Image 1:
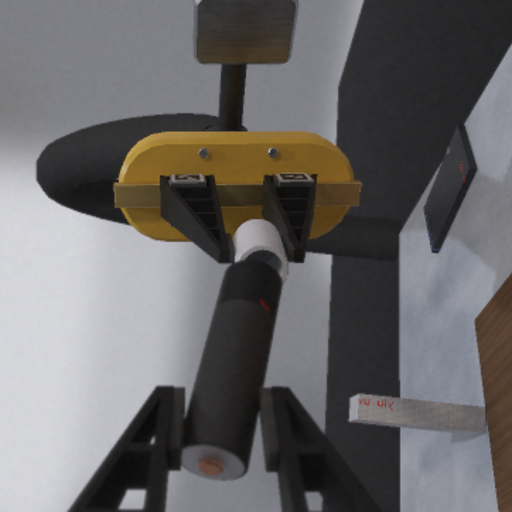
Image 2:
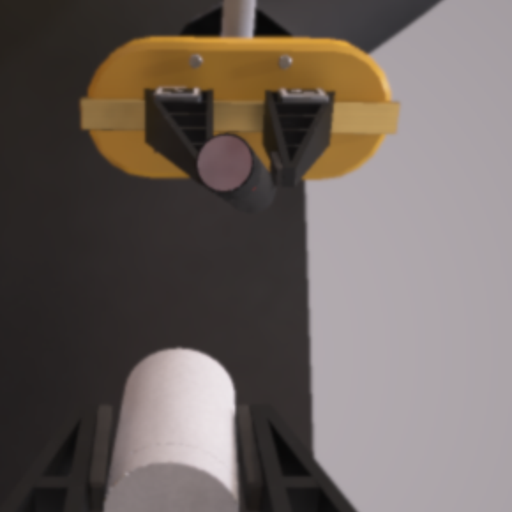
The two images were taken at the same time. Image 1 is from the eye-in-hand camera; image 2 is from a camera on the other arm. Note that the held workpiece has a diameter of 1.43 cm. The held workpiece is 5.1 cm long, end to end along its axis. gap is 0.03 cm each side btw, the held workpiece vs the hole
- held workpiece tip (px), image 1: [253, 280]
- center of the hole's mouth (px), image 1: [262, 270]
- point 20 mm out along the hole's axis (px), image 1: [266, 291]
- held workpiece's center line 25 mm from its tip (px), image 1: [234, 362]
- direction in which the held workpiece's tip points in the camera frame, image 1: [0.21, -0.77, 0.60]
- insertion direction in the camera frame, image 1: [0.02, -0.47, 0.88]
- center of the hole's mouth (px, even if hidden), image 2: [179, 395]
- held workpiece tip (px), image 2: [224, 163]
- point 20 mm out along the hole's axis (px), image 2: [183, 341]
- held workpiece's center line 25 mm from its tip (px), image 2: [239, 178]
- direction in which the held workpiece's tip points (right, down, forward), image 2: [-0.25, 0.08, -0.97]
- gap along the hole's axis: 69 mm
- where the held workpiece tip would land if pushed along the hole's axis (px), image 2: [230, 278]
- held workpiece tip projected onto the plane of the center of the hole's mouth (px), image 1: [241, 207]
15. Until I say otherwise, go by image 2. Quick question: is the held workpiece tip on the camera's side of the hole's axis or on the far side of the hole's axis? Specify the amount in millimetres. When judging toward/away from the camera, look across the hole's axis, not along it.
22 mm to the camera's side
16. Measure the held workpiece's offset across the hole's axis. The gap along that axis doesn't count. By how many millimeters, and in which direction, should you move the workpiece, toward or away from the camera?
22 mm away from the camera
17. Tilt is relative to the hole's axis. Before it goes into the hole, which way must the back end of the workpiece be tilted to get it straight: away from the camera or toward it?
The back end must be tilted 24° toward the camera.
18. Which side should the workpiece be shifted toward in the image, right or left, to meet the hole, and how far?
Left, 8 mm
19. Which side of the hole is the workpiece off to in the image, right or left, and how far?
Right, 8 mm
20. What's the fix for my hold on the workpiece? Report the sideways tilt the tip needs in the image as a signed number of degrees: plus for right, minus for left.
11°
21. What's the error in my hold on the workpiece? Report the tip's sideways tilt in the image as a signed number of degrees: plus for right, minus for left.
-11°
